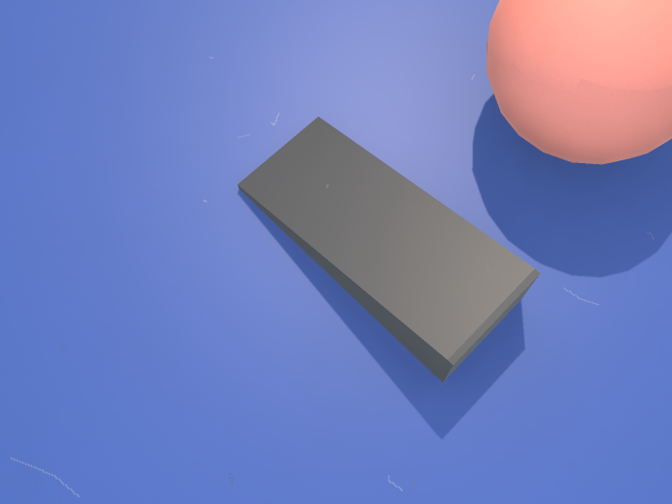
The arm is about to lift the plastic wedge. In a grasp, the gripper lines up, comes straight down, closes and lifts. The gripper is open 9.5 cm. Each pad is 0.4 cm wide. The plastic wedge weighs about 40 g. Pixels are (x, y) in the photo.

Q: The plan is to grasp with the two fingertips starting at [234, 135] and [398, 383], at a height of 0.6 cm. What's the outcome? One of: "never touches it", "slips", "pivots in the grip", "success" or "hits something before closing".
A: slips
